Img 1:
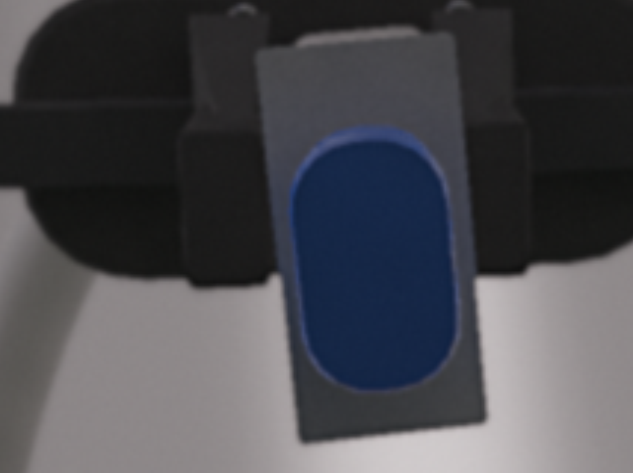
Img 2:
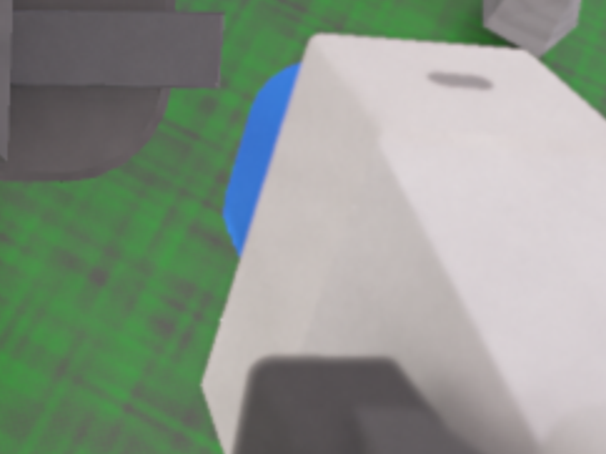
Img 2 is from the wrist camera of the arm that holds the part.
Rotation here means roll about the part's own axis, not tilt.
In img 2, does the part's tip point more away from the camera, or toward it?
away
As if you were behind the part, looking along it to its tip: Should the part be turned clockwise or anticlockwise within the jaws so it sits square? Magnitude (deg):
anticlockwise, 3.8 degrees
